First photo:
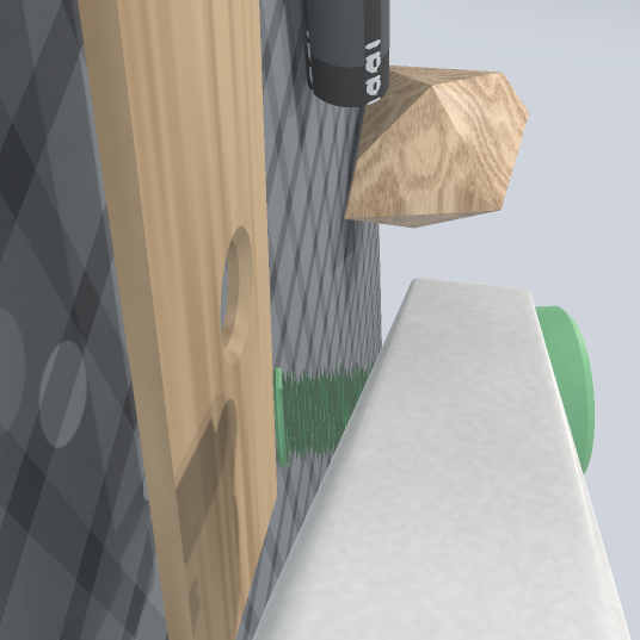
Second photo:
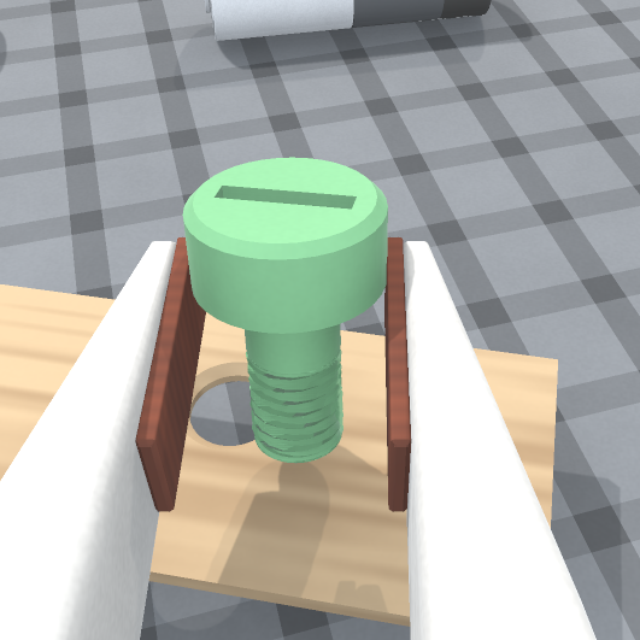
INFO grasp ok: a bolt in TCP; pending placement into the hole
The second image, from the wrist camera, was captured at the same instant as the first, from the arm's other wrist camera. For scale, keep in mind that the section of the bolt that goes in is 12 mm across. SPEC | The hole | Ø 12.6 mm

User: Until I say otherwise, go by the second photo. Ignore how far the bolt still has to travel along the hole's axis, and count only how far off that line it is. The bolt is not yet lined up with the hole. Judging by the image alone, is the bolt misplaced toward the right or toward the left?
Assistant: Toward the right
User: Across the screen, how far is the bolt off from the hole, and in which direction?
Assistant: 8.4 mm to the right
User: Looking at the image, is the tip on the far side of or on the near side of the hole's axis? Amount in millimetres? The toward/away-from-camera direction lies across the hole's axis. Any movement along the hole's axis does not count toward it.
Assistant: near side, 10.7 mm
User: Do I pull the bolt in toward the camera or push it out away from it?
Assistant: Push it out away from the camera, 10.7 mm.
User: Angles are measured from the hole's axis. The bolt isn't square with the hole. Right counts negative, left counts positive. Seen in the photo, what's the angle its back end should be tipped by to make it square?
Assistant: 2°
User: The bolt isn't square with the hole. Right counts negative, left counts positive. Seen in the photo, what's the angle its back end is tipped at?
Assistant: -2°
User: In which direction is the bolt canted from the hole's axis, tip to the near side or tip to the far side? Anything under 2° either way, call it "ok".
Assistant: near side
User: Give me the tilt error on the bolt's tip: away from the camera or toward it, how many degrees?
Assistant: Toward the camera, 12°
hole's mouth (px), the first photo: (237, 295)
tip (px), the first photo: (276, 417)
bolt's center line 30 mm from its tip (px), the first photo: (529, 400)
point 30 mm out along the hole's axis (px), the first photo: (500, 320)
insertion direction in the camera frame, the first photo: [-0.99, -0.09, -0.10]
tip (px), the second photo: (298, 433)
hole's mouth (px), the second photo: (232, 404)
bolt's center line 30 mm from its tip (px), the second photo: (287, 236)
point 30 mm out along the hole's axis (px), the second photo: (207, 249)
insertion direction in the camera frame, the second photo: [0.00, 0.71, 0.70]
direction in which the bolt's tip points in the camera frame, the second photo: [0.00, 0.84, 0.54]
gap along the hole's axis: 5.3 mm
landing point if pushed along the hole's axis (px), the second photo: (300, 457)
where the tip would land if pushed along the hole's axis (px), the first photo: (228, 413)
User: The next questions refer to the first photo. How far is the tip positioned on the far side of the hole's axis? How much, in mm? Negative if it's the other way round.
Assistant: 0.6
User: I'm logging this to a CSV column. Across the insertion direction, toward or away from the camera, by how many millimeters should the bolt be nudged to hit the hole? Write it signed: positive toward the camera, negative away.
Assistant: 0.6
